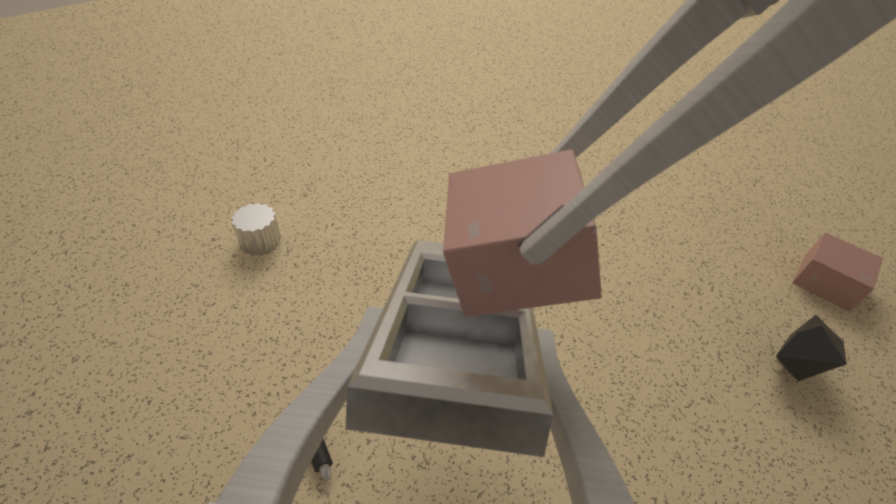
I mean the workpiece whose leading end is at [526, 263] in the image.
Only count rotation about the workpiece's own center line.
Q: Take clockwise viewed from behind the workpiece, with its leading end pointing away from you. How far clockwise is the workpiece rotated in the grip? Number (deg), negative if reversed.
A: 5.8
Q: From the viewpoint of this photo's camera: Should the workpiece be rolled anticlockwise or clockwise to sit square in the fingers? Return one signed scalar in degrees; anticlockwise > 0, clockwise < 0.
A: 5.8
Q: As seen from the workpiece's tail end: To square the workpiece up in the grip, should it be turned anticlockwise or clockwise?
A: anticlockwise
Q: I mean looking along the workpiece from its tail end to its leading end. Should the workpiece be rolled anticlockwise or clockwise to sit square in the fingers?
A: anticlockwise
